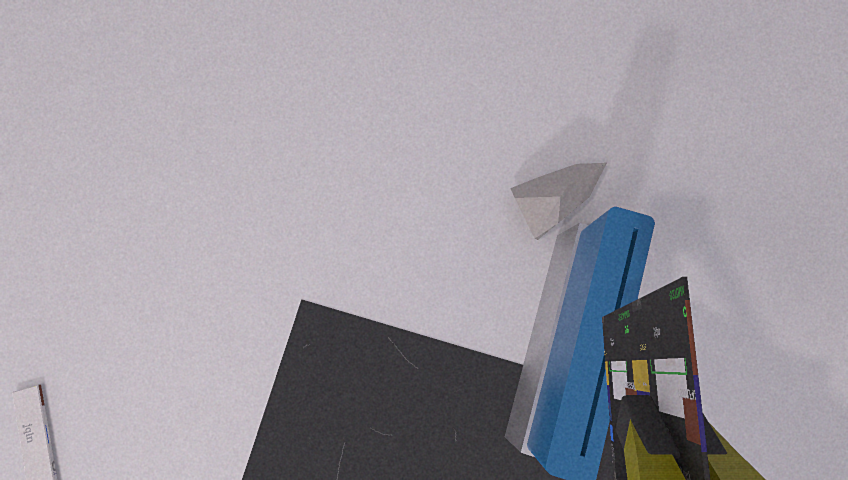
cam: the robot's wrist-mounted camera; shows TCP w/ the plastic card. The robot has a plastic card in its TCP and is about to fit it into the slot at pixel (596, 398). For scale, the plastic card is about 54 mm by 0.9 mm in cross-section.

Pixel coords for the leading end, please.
(609, 399)

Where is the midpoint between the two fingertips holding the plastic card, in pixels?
(653, 412)

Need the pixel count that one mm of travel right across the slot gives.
2.1

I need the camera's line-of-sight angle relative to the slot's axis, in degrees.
16.7

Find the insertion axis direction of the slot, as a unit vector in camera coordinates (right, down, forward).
[0.02, 0.19, 0.98]

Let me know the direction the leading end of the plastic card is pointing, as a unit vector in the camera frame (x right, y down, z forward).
[0.14, 0.23, 0.96]

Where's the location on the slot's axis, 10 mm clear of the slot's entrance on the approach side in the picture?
(602, 400)

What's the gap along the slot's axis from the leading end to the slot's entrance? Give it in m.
0.0850 m

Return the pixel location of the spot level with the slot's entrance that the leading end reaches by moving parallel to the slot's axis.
(554, 380)

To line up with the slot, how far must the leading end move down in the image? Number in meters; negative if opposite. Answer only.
0.0080

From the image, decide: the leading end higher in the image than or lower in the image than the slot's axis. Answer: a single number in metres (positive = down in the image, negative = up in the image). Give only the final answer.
-0.0080

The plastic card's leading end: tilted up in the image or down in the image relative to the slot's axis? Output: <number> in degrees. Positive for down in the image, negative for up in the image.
2.5

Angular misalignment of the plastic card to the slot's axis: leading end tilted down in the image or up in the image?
down

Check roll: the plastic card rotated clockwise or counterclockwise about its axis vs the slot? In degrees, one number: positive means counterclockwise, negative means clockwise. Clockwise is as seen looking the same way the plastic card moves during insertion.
17.0

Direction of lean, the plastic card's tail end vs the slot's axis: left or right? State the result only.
left

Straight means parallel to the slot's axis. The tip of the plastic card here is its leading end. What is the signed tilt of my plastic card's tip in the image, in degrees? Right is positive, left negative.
6.7°

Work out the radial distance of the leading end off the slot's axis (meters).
0.0214
